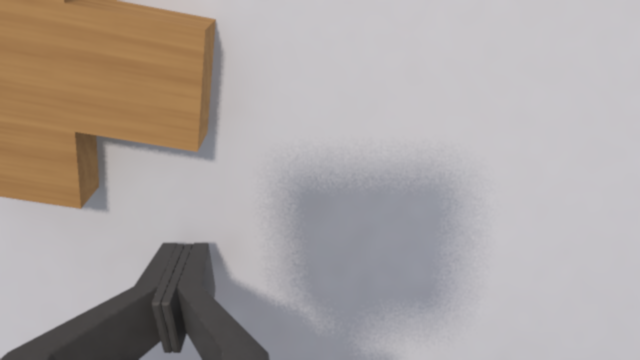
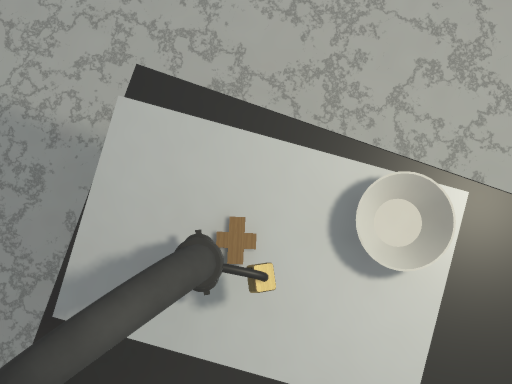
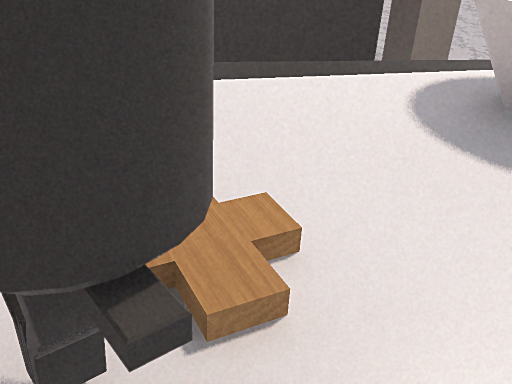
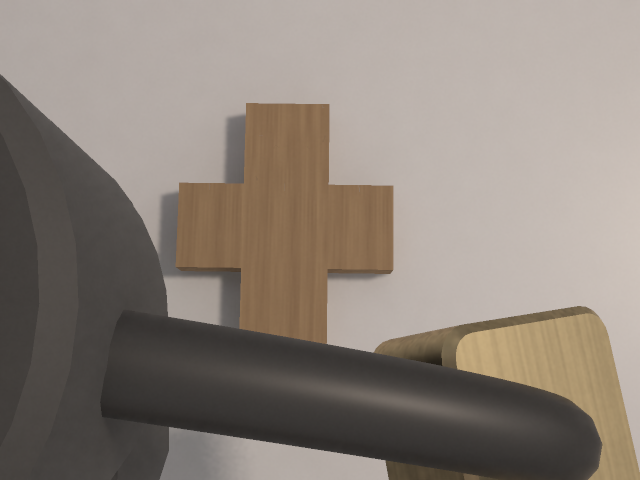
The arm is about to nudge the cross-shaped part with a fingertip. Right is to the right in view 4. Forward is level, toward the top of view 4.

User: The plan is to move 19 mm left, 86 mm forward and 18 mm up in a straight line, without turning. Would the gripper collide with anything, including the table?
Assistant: No
